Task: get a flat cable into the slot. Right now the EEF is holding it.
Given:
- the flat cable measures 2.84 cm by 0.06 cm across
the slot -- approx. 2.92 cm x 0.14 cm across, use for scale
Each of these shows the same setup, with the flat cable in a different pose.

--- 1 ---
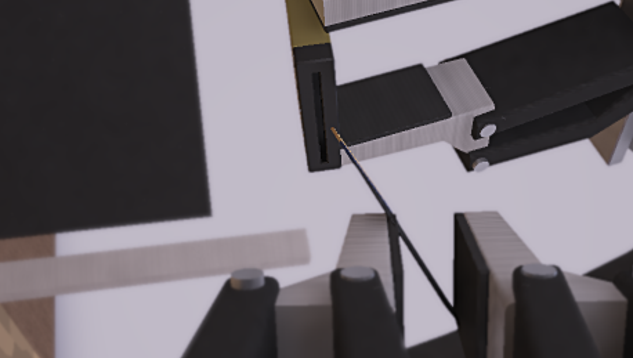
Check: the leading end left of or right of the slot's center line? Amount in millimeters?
6.1 mm right

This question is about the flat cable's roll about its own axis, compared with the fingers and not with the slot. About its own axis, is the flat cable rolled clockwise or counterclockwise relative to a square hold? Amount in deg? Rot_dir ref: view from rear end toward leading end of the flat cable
21° counterclockwise

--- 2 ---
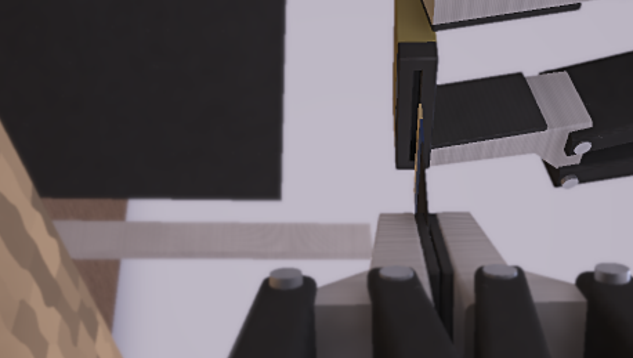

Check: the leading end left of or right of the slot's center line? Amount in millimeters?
0.0 mm

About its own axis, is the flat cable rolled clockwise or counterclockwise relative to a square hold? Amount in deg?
0°

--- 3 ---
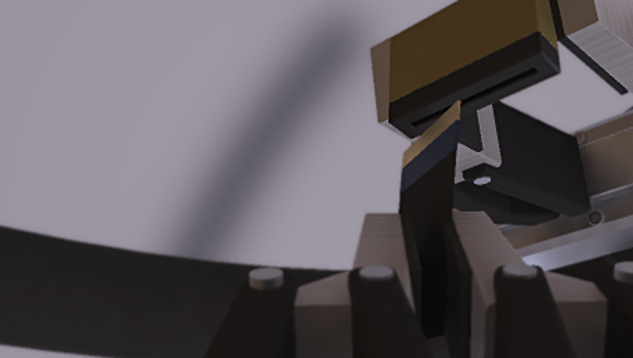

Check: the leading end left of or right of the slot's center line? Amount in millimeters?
8.3 mm left

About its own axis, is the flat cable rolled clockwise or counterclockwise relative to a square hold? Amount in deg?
19° clockwise

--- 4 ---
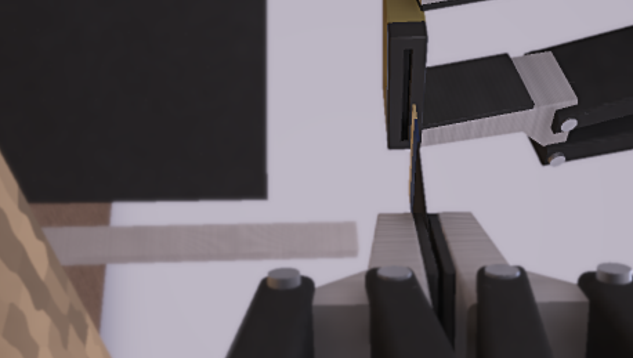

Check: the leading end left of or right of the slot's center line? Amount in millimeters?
0.0 mm

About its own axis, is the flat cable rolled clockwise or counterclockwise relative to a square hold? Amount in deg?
0°

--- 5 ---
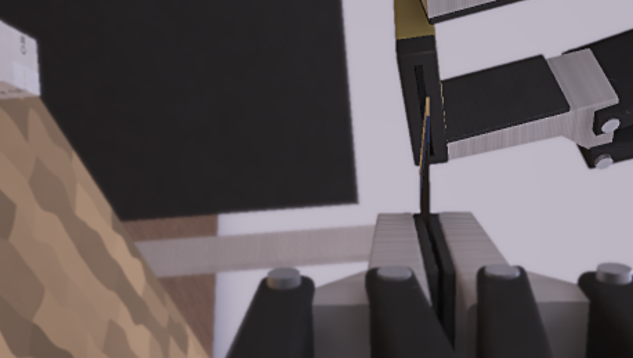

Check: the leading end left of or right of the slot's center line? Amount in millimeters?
0.5 mm left

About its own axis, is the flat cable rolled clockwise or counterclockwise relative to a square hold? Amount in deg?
0°

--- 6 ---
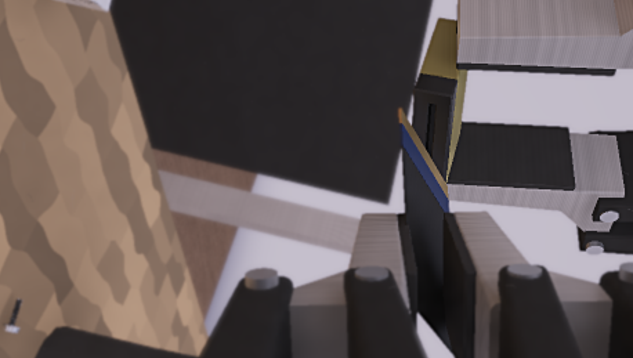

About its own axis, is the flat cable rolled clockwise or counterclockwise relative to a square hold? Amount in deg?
23° counterclockwise
